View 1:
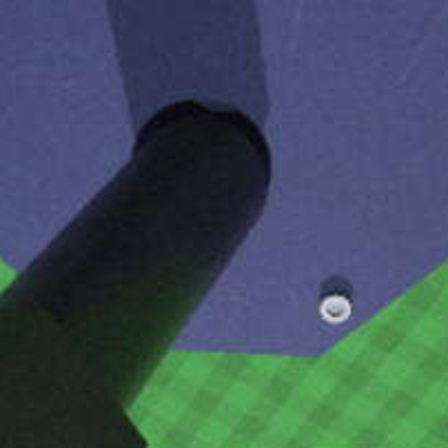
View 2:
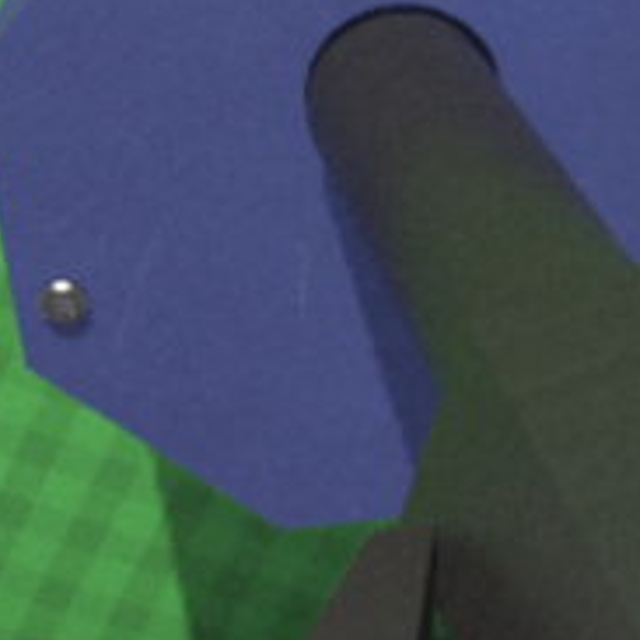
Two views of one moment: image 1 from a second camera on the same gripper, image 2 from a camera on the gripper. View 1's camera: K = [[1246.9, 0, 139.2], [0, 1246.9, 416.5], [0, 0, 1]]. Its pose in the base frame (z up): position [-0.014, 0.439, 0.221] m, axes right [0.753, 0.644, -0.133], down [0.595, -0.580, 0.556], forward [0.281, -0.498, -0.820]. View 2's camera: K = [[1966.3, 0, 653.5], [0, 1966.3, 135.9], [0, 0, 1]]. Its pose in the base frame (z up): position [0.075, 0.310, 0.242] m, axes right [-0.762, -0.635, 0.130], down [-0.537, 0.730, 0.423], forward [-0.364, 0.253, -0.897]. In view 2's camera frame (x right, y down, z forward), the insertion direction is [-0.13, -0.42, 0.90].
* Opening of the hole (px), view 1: (200, 167)
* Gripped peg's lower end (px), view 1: (202, 182)
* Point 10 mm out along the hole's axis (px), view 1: (194, 195)
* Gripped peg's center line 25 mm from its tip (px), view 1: (141, 256)
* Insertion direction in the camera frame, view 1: [0.13, -0.56, 0.82]
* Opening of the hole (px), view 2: (404, 95)
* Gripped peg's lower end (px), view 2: (398, 101)
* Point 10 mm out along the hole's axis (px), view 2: (405, 135)
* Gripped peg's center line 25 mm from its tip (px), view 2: (461, 204)
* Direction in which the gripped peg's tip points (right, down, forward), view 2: [-0.35, -0.40, 0.85]
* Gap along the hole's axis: 3.3 mm
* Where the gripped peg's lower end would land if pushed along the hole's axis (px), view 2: (397, 88)
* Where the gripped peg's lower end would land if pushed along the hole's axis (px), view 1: (204, 173)
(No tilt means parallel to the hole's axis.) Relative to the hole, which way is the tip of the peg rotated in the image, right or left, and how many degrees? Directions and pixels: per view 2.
Left, 13 degrees
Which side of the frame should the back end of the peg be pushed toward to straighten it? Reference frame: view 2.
Left
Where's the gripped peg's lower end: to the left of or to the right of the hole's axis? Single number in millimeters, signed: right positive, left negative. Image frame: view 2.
-0.6
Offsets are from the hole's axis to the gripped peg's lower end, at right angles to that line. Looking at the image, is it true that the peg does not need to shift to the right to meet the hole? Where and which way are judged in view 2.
No
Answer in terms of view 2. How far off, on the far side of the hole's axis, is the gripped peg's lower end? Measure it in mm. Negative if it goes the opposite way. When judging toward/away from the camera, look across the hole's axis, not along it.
-0.8
